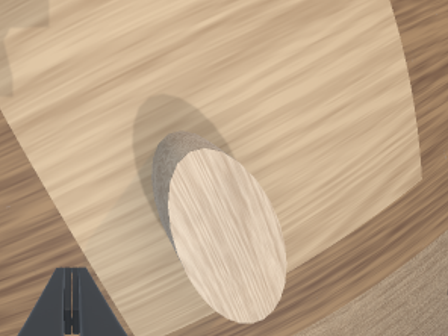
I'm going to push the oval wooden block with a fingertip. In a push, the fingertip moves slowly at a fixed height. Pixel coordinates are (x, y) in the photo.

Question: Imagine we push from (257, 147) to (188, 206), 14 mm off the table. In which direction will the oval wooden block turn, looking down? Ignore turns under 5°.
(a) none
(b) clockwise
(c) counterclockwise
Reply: c
